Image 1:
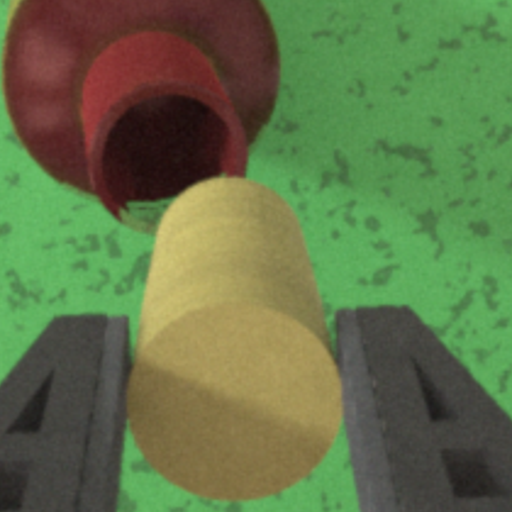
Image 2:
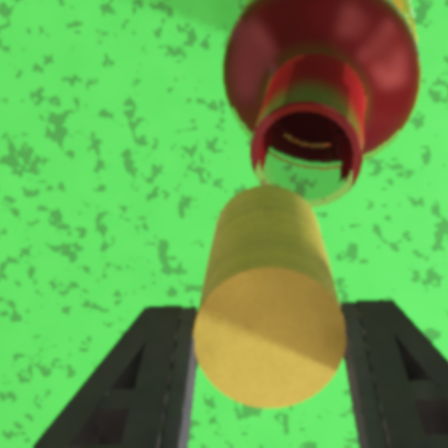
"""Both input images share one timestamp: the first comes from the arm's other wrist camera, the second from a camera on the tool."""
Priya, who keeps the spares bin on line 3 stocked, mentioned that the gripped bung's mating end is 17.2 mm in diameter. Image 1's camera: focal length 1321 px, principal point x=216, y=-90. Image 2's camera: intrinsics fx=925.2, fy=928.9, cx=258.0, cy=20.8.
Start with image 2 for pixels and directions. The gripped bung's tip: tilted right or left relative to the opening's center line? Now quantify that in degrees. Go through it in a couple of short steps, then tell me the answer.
Tip at x=266, y=234
30 mm back along its center line: x=269, y=337
If it were straight, that would be at x=239, y=351
The difference has a component of 26.9 px right
At about 8.36 px/mm, that's 26.9 / 8.36 = 3.2 mm
Its tail end leans asin(3.2 / 30) = 6° that way, so its tip points left
So: 6° left

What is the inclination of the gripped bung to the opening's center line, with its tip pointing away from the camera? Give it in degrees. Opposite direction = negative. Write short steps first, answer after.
Tip at x=266, y=234
30 mm back along its center line: x=269, y=337
If it were straight, that would be at x=239, y=351
The difference has a component of 19.7 px closer to the camera
At about 7.3 px/mm, that's 19.7 / 7.3 = 2.7 mm
Its tail end leans asin(2.7 / 30) = 5° that way, so its tip points farther from the camera
So: 5

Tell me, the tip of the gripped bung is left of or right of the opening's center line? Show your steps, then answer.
Tip at x=266, y=234, opening at x=305, y=156
Gap along the axis ≈ 31.2 mm
Pushed straight in, it lands at x=285, y=154
Its miss has a component of 20.0 px left
Scale that way ≈ 5.46 px/mm
Offset = 20.0 / 5.46 = 3.7 mm
So: left

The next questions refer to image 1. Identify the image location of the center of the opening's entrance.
x=169, y=160

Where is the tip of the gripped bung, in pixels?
x=229, y=247

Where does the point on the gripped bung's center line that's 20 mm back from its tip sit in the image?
x=232, y=341

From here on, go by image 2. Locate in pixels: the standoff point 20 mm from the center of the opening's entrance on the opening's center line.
x=297, y=203

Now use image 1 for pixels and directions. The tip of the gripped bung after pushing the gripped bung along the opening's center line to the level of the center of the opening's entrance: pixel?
x=197, y=159
